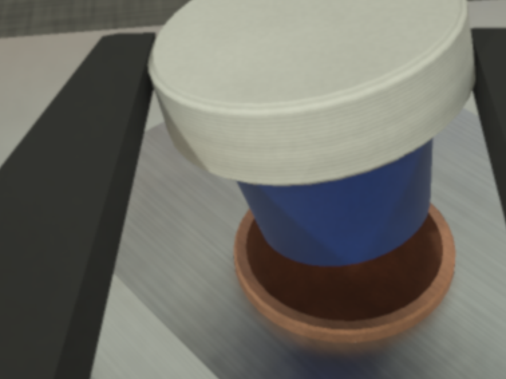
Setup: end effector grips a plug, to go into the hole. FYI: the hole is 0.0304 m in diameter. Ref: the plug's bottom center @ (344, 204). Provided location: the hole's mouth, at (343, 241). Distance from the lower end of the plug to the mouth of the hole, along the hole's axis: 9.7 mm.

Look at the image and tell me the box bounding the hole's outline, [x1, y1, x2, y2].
[246, 176, 443, 320]
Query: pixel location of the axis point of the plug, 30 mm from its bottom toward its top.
(305, 26)
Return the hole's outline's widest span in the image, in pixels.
197 px
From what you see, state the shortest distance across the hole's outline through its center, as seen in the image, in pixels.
144 px
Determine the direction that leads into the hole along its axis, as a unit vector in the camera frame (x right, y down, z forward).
[0.02, 0.84, 0.54]
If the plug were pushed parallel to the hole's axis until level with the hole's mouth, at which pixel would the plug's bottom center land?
(343, 251)
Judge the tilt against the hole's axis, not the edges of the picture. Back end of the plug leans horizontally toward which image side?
Left
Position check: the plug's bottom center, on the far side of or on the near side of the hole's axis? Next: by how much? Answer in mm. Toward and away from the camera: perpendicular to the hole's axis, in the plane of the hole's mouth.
Near side, 2.0 mm
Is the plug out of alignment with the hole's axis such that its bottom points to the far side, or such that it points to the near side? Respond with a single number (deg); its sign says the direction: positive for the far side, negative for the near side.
-4
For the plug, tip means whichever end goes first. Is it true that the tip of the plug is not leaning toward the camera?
No
